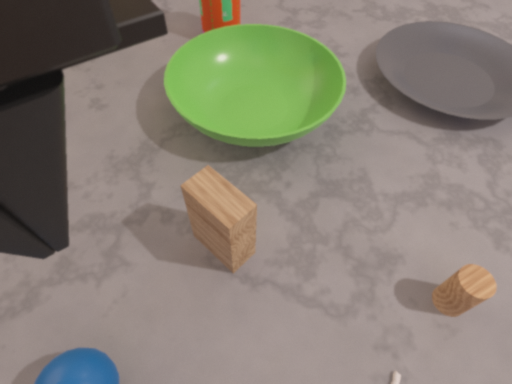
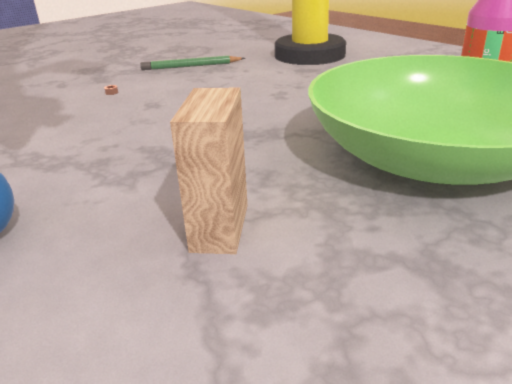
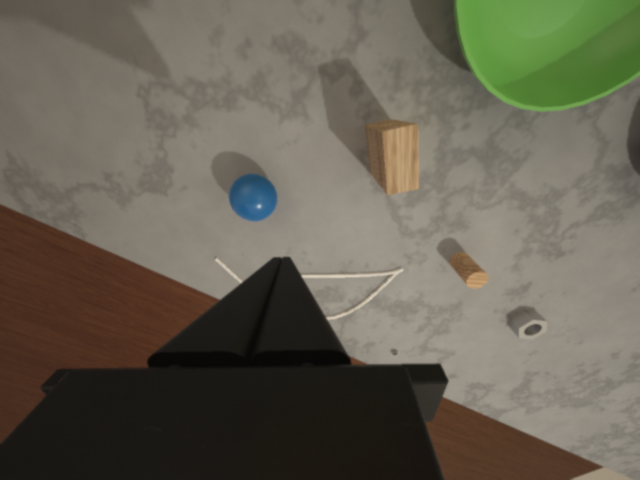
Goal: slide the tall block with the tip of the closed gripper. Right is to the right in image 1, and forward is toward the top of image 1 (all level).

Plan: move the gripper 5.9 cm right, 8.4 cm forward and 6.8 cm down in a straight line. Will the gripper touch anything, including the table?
No.
